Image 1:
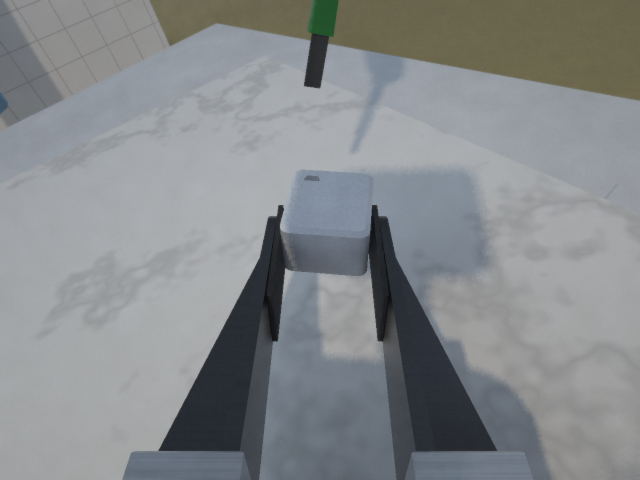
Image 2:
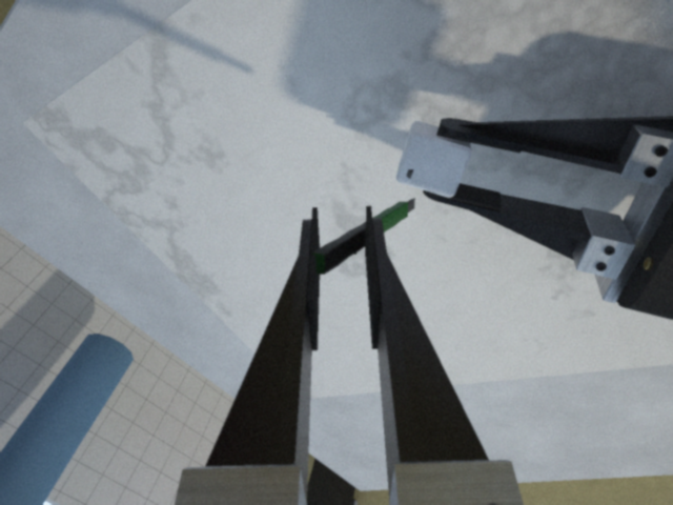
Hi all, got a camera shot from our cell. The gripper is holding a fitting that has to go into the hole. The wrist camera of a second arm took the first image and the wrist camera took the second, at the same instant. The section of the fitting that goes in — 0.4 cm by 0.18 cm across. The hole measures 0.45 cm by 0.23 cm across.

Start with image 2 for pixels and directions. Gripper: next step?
Tilt the fitting's rear end 16 deg to the right and 13 deg further from the camera, pivoting on its tip. Roll it 20 deg clockwise, as seen from its rear end. Shift the fitting 3 mm to the left and 1 mm further from the camera. Then push it straight in.
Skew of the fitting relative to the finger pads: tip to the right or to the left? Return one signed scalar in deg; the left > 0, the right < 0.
-25
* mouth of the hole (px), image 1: (312, 178)
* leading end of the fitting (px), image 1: (311, 86)
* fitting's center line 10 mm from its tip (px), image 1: (318, 40)
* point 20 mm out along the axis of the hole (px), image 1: (309, 114)
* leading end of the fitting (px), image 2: (412, 203)
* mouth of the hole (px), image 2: (409, 173)
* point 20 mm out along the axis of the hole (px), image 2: (406, 193)
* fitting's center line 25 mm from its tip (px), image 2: (389, 217)
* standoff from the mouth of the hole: 29 mm
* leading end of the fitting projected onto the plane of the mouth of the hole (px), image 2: (416, 172)
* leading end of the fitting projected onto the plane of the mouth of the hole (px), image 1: (315, 184)
